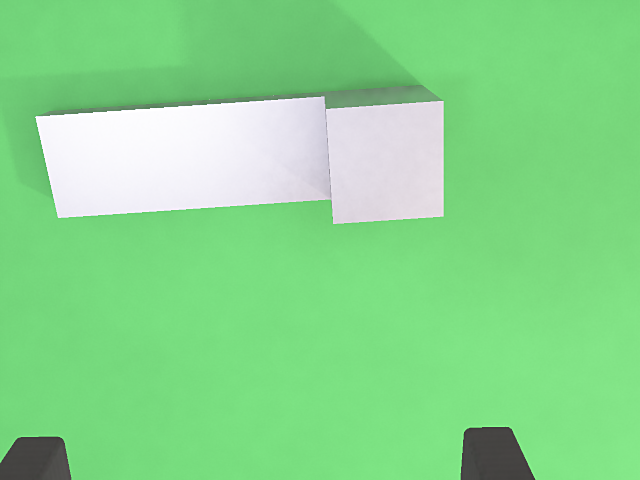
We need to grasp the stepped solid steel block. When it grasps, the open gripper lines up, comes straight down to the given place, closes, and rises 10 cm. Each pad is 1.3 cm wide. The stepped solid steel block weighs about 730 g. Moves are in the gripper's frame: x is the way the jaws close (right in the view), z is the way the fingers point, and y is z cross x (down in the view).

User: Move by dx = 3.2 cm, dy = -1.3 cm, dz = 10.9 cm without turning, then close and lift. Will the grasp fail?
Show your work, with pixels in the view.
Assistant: Open fingertips: (275, 212) and (487, 208)
Their height above the table: 2.8 cm
Way in: clear.
The fingers overlap it by 1.2 cm from their tips.
Width at the pads: 3.4 cm
Once gripped, the pads press on it head-on.
Weight: about 730 g
Center of mass: (288, 152), 3.5 cm horizontally from the middle of where it's gripped
The pads can hold that.
Answer: No
